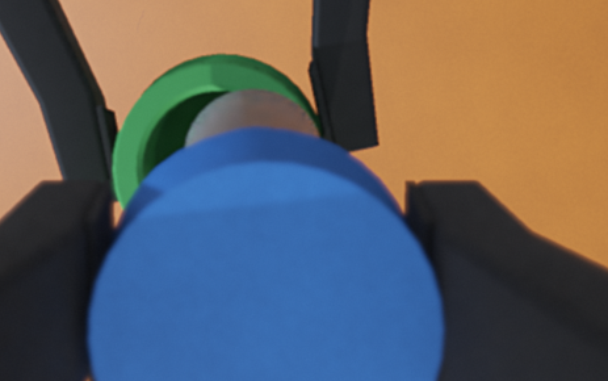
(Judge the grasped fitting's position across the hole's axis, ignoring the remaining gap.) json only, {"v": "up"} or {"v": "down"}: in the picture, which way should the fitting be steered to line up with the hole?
{"v": "down"}

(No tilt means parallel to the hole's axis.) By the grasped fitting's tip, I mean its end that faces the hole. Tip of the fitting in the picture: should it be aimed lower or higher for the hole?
lower

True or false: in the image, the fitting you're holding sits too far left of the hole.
False
